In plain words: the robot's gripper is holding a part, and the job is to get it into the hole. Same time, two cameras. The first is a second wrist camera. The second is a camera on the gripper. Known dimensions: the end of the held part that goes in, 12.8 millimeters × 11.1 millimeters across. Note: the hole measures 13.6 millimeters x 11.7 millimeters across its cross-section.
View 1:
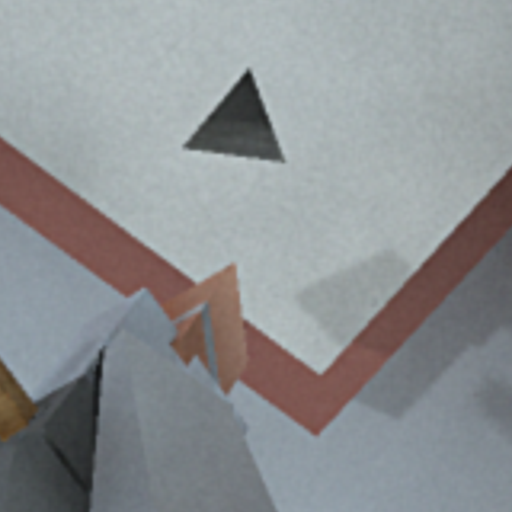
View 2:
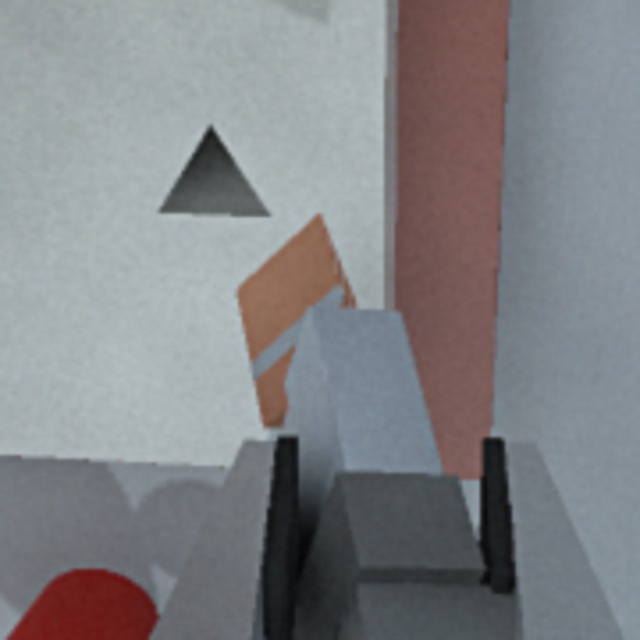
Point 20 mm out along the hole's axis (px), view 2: (184, 269)
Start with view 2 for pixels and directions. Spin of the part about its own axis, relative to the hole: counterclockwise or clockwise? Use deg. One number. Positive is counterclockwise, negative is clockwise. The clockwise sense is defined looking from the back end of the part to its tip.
-13.9
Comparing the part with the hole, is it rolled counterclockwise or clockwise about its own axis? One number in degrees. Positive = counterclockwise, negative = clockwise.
-13.9
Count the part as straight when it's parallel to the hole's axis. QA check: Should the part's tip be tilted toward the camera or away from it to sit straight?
The tip should be tilted 8.2° away from the camera.
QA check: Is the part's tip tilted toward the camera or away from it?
The tip is tilted 8.2° toward the camera.
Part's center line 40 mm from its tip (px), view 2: (375, 564)
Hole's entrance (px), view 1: (238, 126)
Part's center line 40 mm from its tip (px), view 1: (92, 484)
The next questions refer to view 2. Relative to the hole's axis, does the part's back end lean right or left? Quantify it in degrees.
Right, 18.5 degrees
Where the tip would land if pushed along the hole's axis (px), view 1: (202, 231)
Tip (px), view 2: (303, 265)
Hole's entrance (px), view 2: (213, 185)
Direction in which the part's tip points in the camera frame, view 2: [-0.19, -0.69, 0.70]
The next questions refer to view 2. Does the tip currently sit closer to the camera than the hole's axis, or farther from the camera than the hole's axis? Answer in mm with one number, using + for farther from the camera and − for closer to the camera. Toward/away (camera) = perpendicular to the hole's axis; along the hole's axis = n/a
-8.9
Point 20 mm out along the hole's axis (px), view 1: (249, 174)
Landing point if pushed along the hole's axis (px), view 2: (331, 148)
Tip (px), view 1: (212, 310)
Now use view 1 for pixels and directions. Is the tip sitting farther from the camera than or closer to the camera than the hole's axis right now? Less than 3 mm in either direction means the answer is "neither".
Farther
